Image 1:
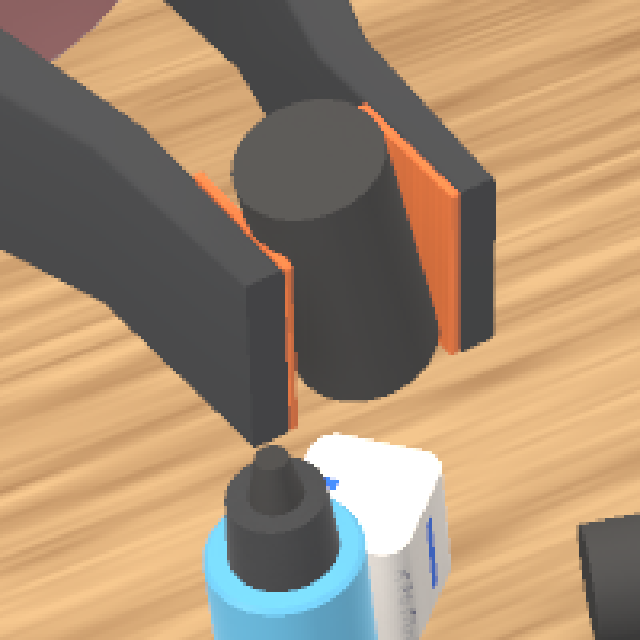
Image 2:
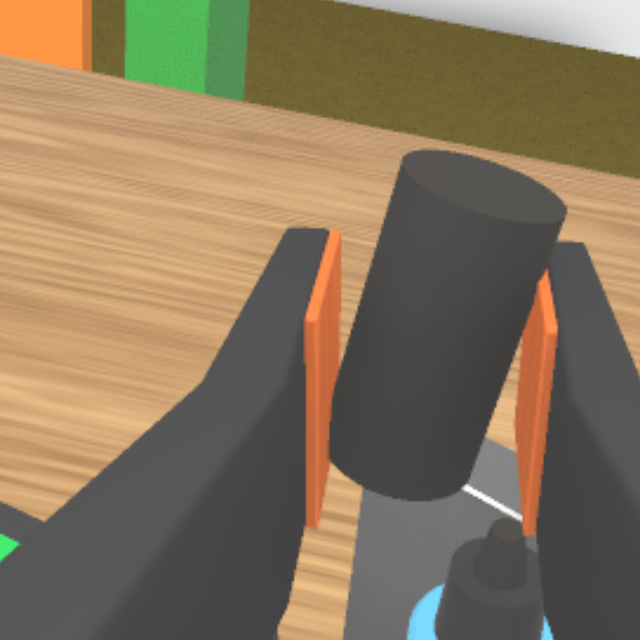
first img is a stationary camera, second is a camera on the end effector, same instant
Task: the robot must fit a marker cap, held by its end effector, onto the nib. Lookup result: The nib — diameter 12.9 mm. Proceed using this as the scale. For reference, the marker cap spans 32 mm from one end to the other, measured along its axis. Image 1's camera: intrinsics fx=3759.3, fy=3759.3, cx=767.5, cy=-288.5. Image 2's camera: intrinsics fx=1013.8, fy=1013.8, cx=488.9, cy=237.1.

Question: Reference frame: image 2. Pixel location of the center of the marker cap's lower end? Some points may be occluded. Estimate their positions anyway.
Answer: (396, 452)
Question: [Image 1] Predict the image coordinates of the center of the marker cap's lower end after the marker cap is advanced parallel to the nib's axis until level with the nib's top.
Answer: (372, 398)
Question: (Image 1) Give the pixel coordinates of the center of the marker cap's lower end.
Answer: (366, 342)
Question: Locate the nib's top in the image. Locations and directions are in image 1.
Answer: (271, 457)
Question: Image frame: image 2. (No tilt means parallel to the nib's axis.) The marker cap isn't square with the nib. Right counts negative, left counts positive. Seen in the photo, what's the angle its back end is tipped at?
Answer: -8°
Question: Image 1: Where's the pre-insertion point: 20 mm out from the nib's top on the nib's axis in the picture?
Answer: (253, 330)
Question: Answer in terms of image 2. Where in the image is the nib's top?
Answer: (508, 529)
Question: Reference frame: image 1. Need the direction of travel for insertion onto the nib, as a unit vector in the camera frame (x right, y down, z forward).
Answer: [0.02, 0.81, 0.59]
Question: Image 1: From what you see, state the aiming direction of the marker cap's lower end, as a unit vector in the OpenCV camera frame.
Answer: [0.12, 0.73, 0.67]
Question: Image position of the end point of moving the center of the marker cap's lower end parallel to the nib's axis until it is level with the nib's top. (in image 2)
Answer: (386, 518)
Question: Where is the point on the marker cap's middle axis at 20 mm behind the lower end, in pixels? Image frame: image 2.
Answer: (450, 289)
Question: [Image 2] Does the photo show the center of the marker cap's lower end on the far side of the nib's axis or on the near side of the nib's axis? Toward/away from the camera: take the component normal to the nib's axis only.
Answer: near side
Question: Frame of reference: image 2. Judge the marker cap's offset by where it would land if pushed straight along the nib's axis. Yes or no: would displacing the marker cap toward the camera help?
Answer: No
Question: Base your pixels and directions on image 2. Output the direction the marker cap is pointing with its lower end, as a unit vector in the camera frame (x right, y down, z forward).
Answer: [-0.30, 0.89, 0.35]
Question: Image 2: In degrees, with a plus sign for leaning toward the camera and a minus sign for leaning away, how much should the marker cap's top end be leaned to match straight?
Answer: +2°
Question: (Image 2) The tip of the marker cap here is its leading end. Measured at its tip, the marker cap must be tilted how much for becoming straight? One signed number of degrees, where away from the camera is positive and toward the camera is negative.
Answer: +2°
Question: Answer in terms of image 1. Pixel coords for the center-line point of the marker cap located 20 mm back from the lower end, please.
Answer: (330, 229)
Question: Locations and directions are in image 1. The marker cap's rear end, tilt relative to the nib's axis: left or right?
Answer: left
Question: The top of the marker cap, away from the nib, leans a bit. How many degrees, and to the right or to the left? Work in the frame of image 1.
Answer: 7° to the left
